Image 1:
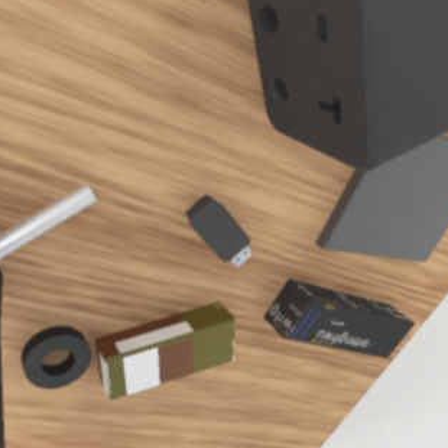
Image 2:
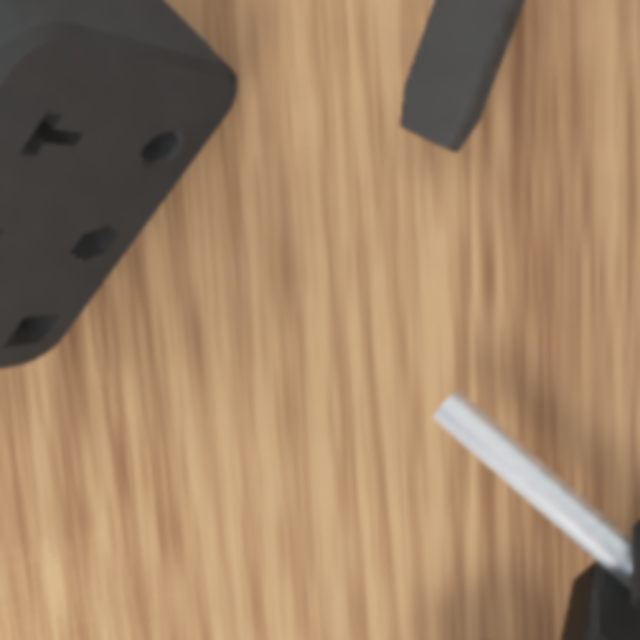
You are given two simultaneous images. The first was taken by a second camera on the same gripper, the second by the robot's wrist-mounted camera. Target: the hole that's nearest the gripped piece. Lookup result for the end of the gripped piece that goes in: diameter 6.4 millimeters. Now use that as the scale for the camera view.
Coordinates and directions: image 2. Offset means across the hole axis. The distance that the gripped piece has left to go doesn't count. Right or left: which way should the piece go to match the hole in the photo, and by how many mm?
Left, 4.2 mm
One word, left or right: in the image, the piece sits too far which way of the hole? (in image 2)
right
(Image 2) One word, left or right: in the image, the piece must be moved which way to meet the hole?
left
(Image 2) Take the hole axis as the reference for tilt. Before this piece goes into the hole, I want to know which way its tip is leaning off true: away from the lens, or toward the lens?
Away from the lens
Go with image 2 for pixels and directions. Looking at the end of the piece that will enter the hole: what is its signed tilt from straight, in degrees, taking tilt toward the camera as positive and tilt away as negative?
-2°
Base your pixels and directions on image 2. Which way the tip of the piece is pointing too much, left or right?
It points too much to the left.
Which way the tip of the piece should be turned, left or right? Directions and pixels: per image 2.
It should be turned to the right.
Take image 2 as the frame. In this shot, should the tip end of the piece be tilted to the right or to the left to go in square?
It should be tilted to the right.
